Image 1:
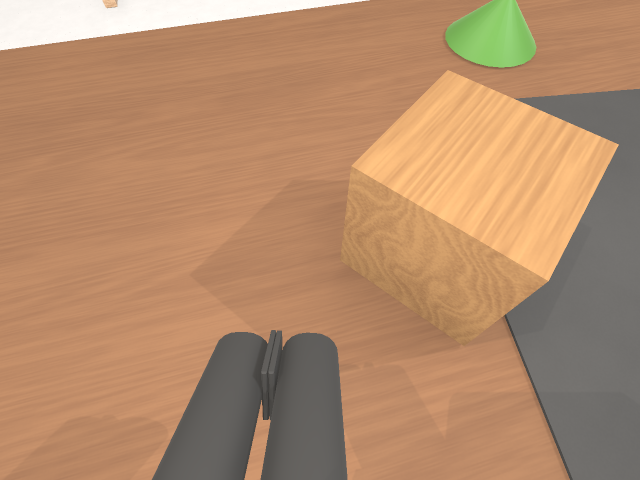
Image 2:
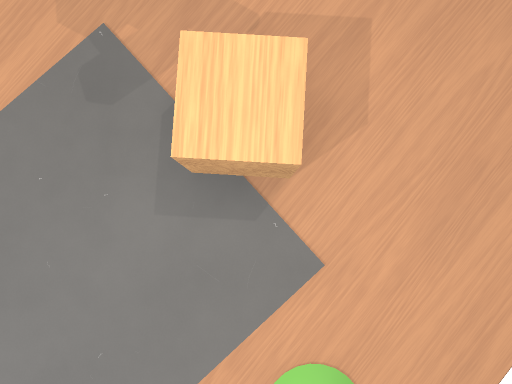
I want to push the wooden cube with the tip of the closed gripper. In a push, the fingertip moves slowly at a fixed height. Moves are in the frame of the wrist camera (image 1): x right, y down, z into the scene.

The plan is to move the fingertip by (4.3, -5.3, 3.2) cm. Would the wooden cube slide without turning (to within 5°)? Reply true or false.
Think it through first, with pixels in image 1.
The push goes from (277, 351) to (415, 164).
In image 1, it goes mostly up.
The center of mass is at (456, 212). Projected to the push's height, it's at (478, 171).
The push's line passes left of the center of mass.
Pushing up, left of the center of mass, turns it clockwise.
Answer: false
